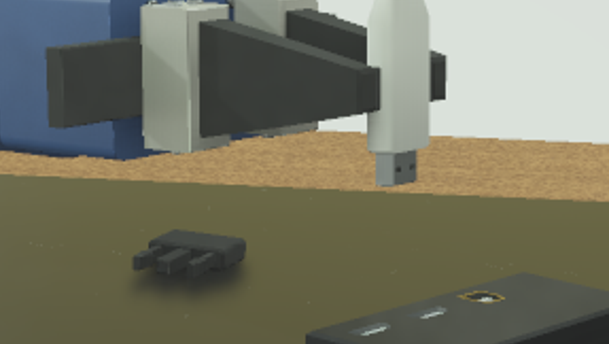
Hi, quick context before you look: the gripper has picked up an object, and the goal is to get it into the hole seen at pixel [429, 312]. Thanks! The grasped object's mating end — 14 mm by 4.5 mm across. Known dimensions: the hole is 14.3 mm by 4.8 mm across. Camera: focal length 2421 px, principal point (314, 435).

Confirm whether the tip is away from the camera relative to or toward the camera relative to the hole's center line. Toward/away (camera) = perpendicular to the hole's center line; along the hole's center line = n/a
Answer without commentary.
Away
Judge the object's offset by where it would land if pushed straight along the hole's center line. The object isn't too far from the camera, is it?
Yes, it is.
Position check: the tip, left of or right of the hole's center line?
Left
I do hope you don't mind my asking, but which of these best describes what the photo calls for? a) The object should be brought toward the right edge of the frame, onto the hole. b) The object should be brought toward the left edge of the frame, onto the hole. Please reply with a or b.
a
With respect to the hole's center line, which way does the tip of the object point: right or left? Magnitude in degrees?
Right, 3°
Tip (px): (398, 183)
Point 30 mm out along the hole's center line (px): (435, 200)
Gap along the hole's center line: 31.8 mm
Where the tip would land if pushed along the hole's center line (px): (391, 300)
